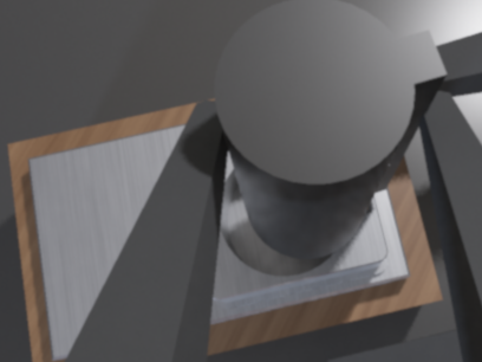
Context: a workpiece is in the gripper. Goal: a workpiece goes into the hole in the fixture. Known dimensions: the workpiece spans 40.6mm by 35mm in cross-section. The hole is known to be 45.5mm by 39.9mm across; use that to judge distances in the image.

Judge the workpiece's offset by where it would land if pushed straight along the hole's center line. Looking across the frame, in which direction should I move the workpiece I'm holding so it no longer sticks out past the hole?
To the left.

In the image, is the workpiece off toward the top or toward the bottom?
Top

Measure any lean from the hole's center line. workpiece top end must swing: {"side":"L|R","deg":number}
{"side":"L","deg":3}

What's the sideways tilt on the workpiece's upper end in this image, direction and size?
Right, 3°

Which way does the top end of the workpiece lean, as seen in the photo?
Right

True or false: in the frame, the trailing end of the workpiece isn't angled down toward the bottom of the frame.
True

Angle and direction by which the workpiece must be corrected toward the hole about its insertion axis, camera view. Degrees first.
5° clockwise
